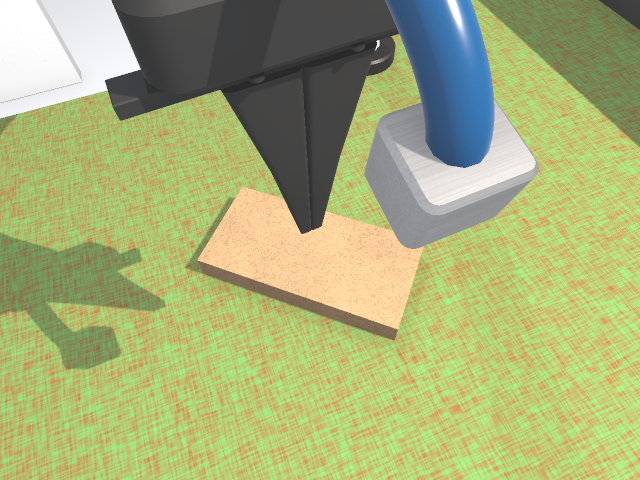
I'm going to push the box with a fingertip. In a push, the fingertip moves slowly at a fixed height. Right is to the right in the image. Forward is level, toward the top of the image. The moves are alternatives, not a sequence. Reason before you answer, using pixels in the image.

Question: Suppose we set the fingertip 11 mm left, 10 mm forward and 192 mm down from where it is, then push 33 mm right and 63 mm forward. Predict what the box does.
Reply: Center of mass: (312, 257)
Path: (308, 337) to (343, 275)
Looking along the push, its line passes 35 mm right of the center of mass.
Pushing on the right turns it counterclockwise.
Answer: It slides, and turns counterclockwise by about 20° (seen from above).

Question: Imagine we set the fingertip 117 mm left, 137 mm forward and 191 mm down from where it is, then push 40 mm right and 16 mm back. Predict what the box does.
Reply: Center of mass: (312, 257)
Path: (209, 224) to (245, 235)
Looking along the push, its line passes 1 mm left of the center of mass.
That leaves almost no lever to turn it.
Answer: It slides along with almost no turn.

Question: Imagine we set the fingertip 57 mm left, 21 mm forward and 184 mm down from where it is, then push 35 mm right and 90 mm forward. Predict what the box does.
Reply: Center of mass: (312, 257)
Path: (257, 323) to (299, 239)
Looking along the push, its line passes 19 mm left of the center of mass.
Pushing on the left turns it clockwise.
Answer: It slides, and turns clockwise by about 25° (seen from above).
